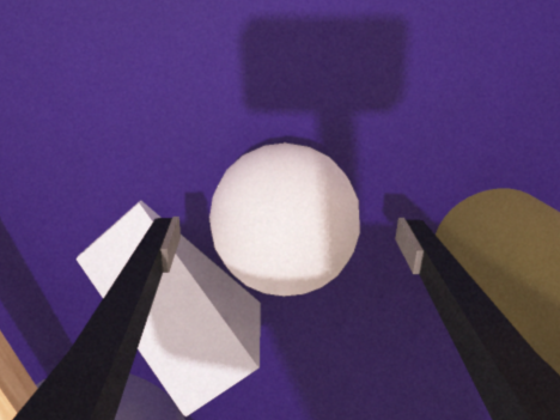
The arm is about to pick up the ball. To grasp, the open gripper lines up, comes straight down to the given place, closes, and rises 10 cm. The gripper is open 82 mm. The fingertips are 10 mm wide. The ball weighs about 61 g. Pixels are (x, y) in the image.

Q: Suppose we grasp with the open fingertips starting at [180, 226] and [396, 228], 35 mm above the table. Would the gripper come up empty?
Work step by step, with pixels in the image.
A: Way in: clear.
The fingers overlap it by 22 mm from their tips.
Width at the pads: 55 mm
Once gripped, the pads press on it about 10° from head-on.
Weight: about 61 g
Center of mass: [284, 216], 1 mm horizontally from the middle of where it's gripped
The pads can hold that.
Answer: No.
